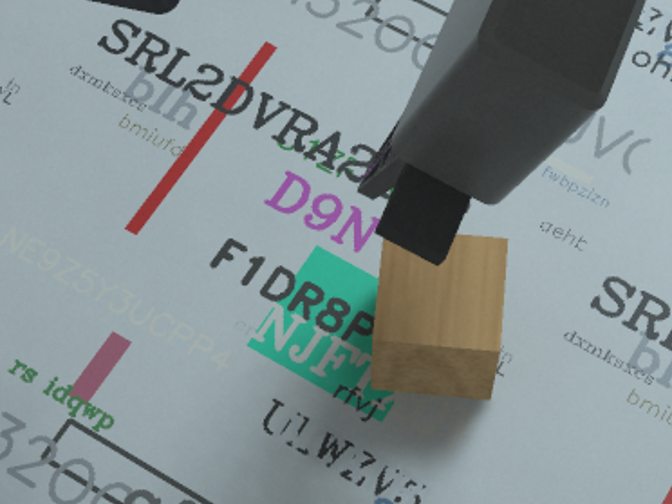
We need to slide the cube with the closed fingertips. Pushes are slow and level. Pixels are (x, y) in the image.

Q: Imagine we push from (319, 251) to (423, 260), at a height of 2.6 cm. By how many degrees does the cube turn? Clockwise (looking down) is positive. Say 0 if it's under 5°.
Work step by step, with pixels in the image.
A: In the image, it goes mostly right.
The center of mass is at (438, 315). Projected to the push's height, it's at (439, 306).
The push's line passes above the center of mass.
Pushing right, above the center of mass, turns it clockwise.
Answer: 30
